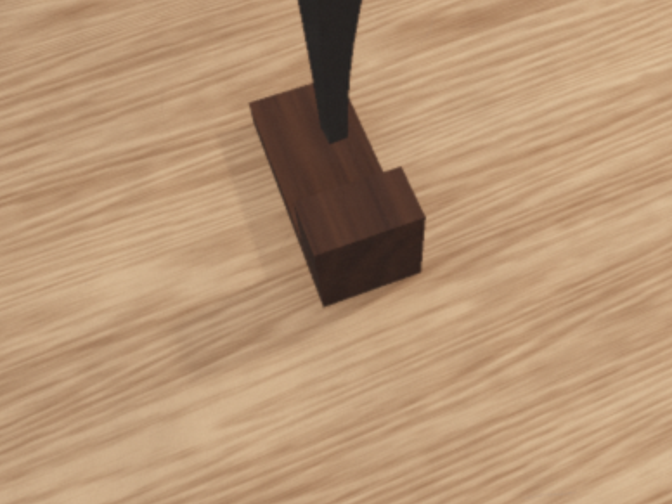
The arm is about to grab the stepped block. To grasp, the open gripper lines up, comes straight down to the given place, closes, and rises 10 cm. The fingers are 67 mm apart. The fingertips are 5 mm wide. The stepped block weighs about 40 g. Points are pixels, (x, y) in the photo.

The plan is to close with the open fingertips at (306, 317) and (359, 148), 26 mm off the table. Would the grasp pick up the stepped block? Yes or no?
Yes
